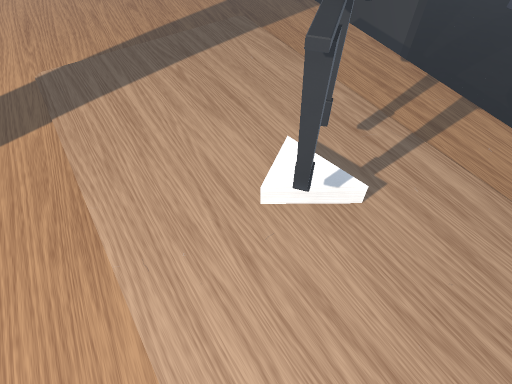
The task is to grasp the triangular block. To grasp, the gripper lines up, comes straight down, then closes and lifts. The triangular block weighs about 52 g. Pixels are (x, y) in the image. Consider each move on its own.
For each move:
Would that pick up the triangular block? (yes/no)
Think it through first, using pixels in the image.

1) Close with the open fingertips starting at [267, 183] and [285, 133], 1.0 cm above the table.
Way in: a finger hits the triangular block at [272, 180].
Answer: no

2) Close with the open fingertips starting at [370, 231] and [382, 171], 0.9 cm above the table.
Way in: clear.
Between the pads: nothing. They close 0.6 cm to the side of it.
Answer: no

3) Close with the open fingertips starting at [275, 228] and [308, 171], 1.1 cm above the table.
Way in: a finger hits the triangular block at [318, 160].
Answer: no
